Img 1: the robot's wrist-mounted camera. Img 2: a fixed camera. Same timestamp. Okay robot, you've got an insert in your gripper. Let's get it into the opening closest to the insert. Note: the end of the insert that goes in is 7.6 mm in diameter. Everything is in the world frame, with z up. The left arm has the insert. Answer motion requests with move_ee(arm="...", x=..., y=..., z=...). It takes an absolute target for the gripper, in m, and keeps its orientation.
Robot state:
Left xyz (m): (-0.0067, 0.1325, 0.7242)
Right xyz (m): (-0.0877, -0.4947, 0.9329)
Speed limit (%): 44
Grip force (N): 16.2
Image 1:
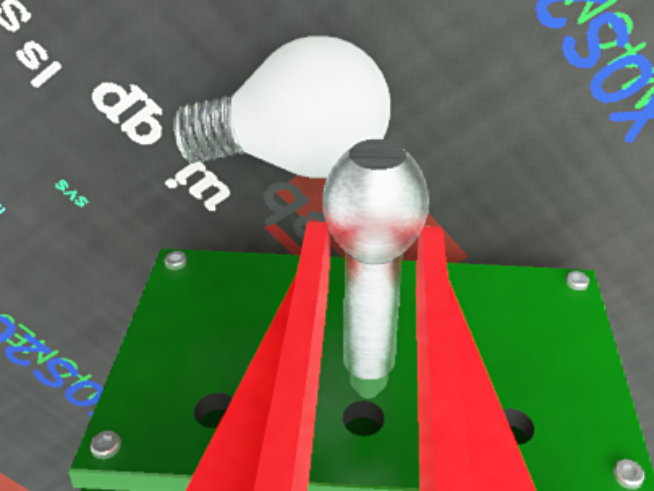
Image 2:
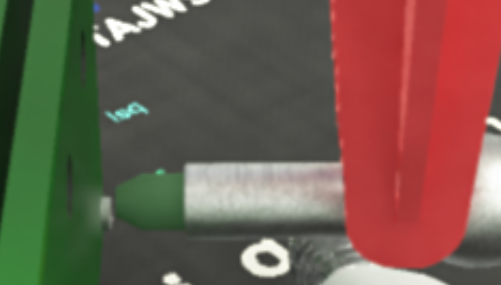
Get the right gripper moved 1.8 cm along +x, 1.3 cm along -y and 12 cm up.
move_ee(arm="right", x=-0.0697, y=-0.5077, z=1.0529)

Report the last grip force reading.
16.2 N
